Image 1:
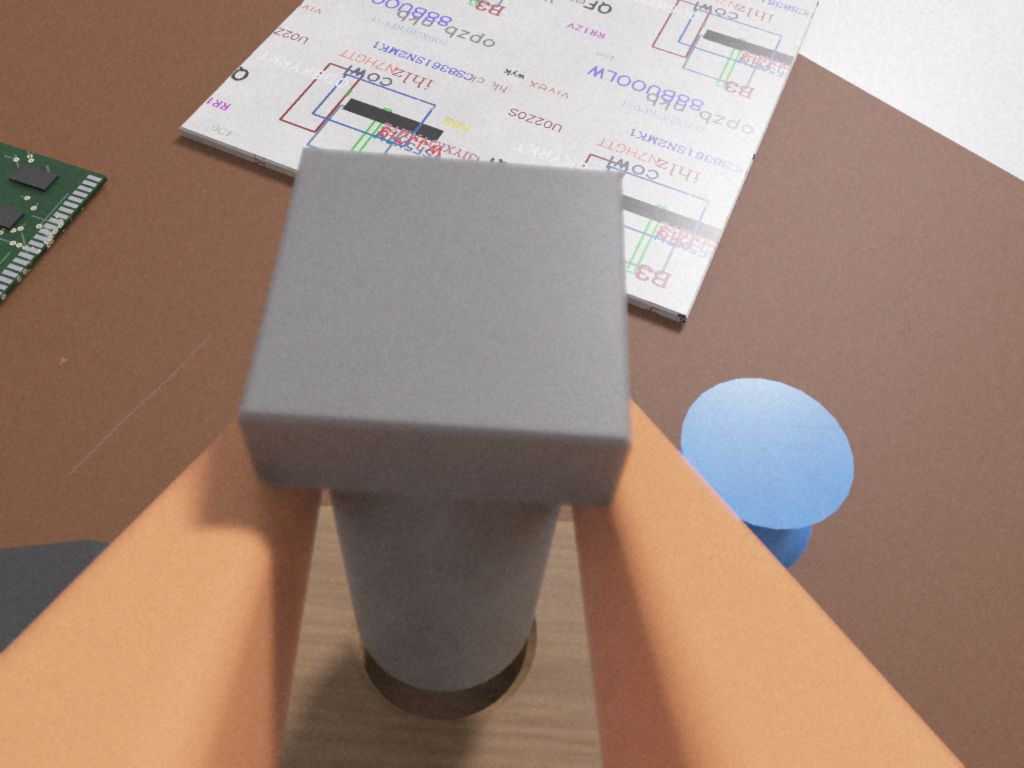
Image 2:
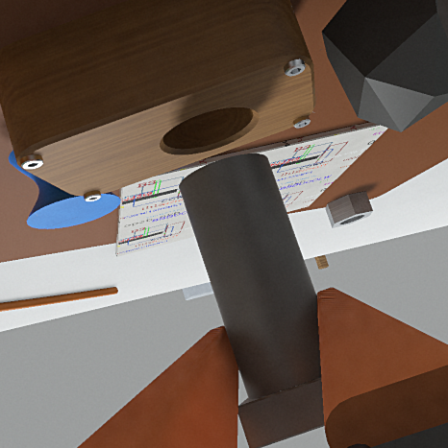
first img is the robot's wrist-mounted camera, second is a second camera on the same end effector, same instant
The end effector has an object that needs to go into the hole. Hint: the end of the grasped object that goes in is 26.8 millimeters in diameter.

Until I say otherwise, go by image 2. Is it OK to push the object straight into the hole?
Yes. It's lined up and straight, so slide it straight in.
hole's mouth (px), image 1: (444,630)
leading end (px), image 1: (445,600)
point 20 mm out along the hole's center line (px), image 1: (446,583)
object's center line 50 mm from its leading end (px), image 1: (448,425)
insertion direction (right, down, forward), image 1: [-0.07, 0.56, 0.83]
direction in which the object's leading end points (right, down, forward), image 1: [-0.06, 0.56, 0.83]
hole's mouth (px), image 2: (210,132)
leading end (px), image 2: (223,173)
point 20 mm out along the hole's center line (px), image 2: (231,196)
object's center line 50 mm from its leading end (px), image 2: (280,340)
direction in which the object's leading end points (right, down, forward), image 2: [-0.33, -0.93, 0.14]
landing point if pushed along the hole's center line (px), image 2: (210,132)
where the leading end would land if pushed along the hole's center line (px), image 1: (444,630)
